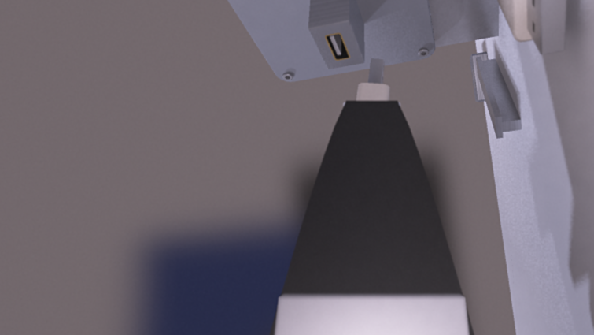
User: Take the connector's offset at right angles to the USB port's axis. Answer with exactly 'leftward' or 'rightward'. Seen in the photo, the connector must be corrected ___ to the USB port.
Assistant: leftward

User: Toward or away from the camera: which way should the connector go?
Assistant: Away from the camera

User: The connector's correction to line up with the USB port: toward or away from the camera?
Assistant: Away

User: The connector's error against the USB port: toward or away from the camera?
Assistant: Toward

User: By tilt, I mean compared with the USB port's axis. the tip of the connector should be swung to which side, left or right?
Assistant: left

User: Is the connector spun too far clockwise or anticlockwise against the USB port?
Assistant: clockwise
